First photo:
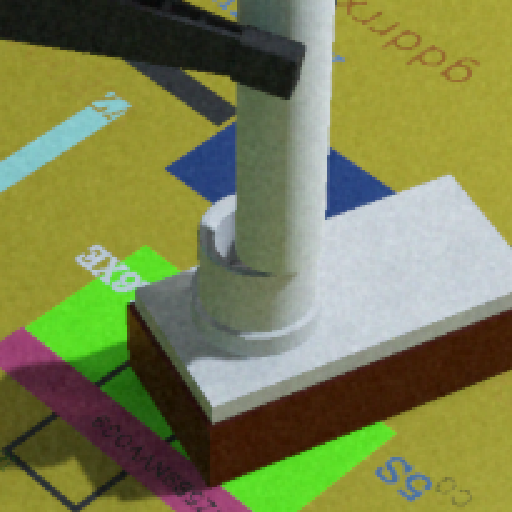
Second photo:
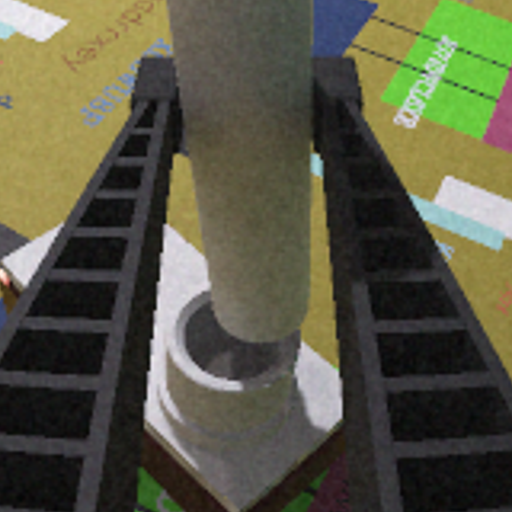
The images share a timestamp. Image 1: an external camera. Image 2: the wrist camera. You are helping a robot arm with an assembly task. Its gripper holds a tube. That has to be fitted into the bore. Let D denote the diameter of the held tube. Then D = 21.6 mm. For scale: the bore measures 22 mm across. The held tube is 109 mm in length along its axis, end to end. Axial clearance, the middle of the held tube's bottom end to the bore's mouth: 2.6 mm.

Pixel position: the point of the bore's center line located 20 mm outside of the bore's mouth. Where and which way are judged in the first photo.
(260, 171)
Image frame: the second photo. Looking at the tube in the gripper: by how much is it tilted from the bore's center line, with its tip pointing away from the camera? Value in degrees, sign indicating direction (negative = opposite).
4
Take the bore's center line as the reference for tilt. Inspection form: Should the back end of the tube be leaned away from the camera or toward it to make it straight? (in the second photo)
The back end should be leaned 4° away from the camera.
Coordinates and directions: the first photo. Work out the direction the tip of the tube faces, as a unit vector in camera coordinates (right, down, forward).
[0.00, 0.69, 0.72]
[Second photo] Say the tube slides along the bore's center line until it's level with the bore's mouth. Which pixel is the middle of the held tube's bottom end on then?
(260, 307)
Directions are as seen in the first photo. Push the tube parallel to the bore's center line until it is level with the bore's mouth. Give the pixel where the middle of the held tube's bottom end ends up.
(279, 254)
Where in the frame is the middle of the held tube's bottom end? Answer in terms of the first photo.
(279, 247)
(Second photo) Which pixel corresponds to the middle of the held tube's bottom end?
(261, 301)
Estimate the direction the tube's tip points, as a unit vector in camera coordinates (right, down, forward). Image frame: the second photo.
[0.04, 0.73, 0.68]
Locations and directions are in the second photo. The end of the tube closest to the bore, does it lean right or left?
It leans right.
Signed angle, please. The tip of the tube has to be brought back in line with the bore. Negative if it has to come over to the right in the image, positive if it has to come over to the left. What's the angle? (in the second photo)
7°
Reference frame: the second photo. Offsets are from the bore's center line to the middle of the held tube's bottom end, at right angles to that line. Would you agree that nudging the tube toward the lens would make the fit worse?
No
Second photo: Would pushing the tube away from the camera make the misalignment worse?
Yes
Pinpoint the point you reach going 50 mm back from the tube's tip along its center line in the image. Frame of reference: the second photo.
(250, 148)
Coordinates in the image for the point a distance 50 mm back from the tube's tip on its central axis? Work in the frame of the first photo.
(284, 66)
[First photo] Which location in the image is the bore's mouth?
(258, 232)
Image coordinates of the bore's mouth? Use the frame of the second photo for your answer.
(233, 333)
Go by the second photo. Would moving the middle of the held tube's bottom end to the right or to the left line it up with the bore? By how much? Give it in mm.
Left, 5.0 mm
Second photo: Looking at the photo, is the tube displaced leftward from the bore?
No
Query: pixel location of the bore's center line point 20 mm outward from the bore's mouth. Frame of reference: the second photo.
(240, 279)
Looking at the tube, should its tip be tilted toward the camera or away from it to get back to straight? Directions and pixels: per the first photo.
away
